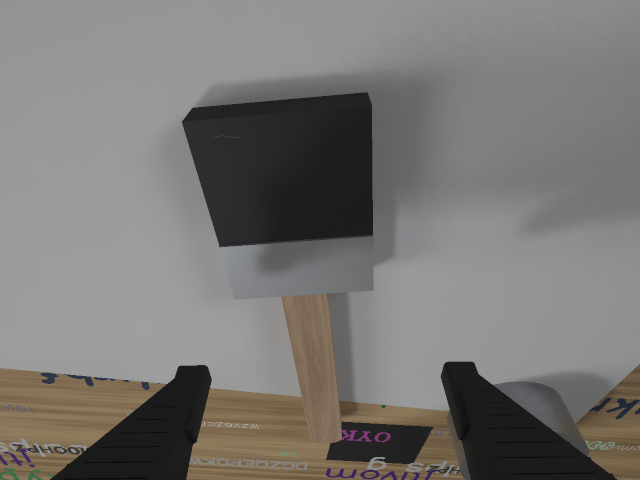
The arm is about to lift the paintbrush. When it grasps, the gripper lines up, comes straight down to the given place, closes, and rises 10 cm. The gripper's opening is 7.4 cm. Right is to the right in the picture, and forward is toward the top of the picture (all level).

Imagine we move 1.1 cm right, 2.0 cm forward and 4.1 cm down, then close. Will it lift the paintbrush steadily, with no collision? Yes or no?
No
